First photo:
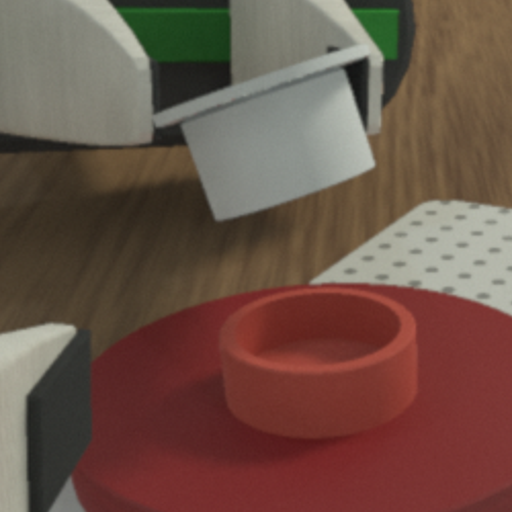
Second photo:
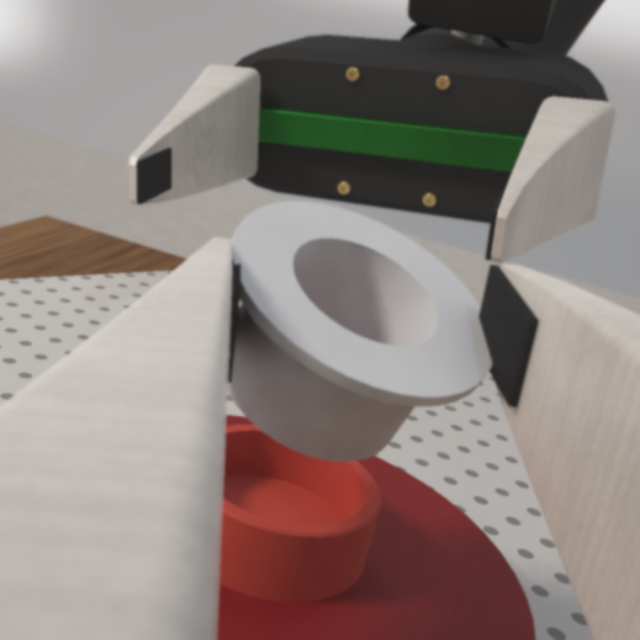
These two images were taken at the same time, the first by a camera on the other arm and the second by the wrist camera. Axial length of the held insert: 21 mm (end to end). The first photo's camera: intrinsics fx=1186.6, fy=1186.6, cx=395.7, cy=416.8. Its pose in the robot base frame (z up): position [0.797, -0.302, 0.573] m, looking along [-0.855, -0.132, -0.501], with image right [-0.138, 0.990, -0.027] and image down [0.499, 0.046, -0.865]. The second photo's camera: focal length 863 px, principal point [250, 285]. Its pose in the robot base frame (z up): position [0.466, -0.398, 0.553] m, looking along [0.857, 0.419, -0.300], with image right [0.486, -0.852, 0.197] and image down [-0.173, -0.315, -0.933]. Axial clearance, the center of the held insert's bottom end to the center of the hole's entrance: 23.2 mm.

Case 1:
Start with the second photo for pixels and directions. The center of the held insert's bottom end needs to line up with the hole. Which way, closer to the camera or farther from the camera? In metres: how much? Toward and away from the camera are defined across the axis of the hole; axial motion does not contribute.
0.0108 m farther
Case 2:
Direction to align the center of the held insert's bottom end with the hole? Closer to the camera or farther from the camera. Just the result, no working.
farther
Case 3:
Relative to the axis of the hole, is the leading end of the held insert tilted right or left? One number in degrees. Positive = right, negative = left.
-13.3
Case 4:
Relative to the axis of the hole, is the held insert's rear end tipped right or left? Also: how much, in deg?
13.3 deg right
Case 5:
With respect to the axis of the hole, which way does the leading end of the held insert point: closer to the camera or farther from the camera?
farther
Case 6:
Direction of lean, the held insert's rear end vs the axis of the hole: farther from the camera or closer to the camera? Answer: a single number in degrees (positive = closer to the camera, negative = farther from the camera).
17.0
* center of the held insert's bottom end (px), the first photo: [295, 191]
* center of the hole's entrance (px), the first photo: [317, 326]
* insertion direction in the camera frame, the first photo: [0.03, 0.87, 0.50]
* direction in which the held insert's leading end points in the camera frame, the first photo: [0.31, 0.91, 0.27]
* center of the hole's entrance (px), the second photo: [281, 473]
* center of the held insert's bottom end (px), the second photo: [309, 383]
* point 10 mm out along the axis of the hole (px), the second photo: [293, 425]
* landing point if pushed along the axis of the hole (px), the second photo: [280, 505]
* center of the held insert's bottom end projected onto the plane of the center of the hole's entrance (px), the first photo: [303, 304]
